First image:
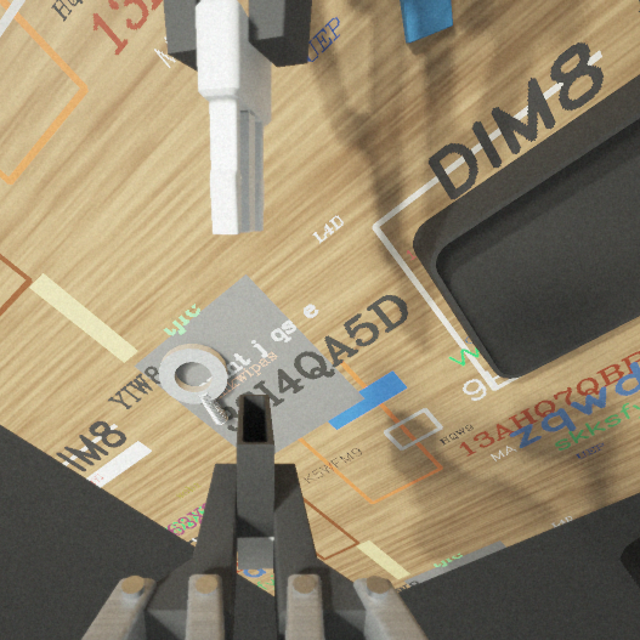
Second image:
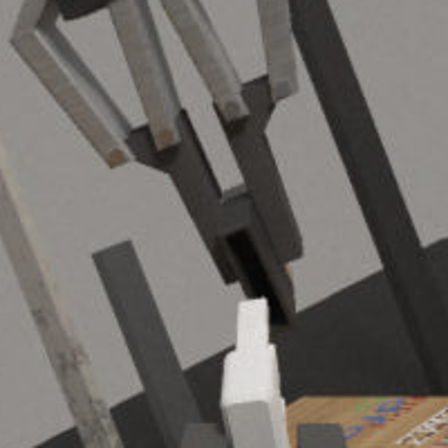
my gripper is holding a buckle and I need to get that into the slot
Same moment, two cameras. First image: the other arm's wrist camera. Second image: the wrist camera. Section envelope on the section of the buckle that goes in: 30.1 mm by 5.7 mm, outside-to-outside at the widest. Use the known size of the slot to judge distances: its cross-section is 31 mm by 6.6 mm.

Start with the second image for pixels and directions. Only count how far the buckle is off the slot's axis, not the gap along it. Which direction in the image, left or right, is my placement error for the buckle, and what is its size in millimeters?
Right, 1 mm
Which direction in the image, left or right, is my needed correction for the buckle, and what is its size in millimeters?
Left, 1 mm
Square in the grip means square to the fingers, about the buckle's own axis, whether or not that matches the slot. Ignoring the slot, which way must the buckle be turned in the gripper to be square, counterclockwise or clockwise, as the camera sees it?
It must be turned clockwise in the gripper.
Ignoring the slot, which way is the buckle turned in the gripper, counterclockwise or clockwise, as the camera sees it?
It's turned counterclockwise in the gripper.
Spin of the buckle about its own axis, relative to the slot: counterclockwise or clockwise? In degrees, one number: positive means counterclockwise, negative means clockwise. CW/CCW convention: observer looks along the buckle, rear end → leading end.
-14
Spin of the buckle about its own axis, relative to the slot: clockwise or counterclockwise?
clockwise
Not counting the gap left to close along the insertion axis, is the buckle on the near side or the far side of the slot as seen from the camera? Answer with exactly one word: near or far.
near
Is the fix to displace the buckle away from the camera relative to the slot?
Yes
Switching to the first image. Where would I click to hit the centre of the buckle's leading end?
[240, 232]
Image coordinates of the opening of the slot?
[254, 416]
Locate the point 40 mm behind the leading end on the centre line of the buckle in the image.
[239, 43]
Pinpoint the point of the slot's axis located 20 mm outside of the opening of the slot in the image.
[254, 349]
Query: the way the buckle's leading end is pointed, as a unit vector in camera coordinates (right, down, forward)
[0.00, 0.96, 0.28]
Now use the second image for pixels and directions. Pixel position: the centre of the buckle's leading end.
[262, 357]
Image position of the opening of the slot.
[257, 282]
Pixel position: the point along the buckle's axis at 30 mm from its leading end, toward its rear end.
[262, 441]
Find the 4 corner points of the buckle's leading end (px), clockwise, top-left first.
[238, 302], [265, 298], [285, 409], [259, 413]
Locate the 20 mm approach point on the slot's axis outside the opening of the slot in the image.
[257, 315]
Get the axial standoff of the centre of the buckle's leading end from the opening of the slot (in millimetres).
51 mm
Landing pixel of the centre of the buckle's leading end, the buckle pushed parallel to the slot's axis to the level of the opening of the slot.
[262, 263]
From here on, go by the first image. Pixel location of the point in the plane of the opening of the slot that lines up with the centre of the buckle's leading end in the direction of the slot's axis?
[242, 423]
